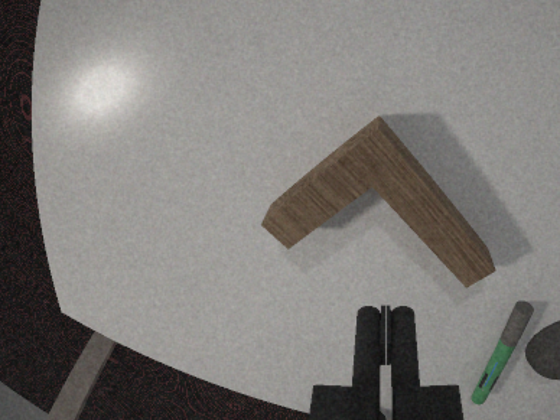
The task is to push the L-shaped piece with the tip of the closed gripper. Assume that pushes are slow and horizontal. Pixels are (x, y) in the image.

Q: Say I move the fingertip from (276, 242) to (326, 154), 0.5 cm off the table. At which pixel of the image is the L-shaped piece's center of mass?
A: (387, 204)

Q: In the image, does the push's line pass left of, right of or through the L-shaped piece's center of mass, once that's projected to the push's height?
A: Left of it

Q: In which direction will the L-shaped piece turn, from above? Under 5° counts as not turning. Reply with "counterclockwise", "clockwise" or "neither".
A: clockwise
